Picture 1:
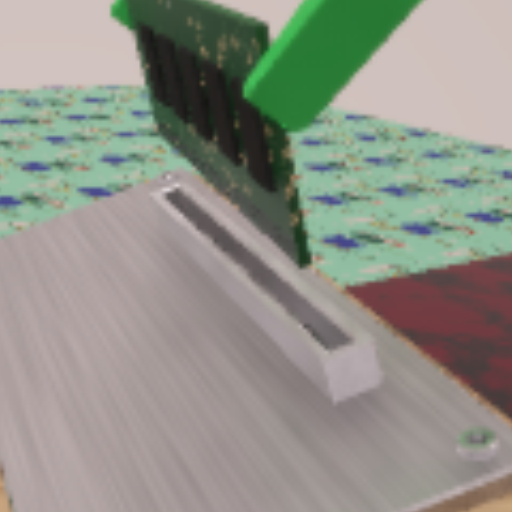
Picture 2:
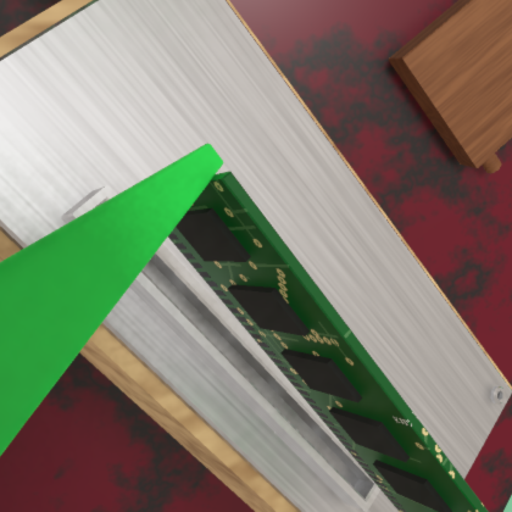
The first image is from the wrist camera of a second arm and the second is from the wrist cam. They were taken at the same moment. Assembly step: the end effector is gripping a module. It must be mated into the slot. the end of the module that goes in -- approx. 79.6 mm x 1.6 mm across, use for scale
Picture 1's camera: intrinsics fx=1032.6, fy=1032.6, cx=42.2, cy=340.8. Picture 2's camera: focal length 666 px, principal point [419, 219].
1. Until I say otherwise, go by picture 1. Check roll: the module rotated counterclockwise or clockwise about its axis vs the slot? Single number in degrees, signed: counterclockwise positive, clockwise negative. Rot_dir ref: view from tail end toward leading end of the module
-3

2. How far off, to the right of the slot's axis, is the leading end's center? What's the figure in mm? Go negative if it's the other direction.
-0.2

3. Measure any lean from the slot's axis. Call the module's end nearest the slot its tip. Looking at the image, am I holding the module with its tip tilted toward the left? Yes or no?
Yes

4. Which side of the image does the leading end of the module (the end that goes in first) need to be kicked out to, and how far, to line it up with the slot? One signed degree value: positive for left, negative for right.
-3°
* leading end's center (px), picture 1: [218, 185]
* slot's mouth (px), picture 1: [237, 250]
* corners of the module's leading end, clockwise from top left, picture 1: [159, 135], [167, 133], [307, 261], [295, 265]
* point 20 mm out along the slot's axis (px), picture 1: [207, 142]
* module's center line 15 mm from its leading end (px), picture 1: [199, 98]
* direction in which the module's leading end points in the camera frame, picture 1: [0.28, 0.86, 0.43]
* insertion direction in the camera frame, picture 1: [0.32, 0.84, 0.43]
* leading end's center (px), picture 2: [286, 371]
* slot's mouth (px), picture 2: [252, 368]
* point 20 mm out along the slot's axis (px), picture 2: [310, 378]
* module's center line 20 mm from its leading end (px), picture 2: [349, 388]
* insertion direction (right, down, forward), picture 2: [-0.67, 0.08, 0.74]
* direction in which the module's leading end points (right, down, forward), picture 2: [-0.65, 0.04, 0.76]
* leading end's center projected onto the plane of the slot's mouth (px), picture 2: [252, 365]
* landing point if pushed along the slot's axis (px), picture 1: [236, 252]
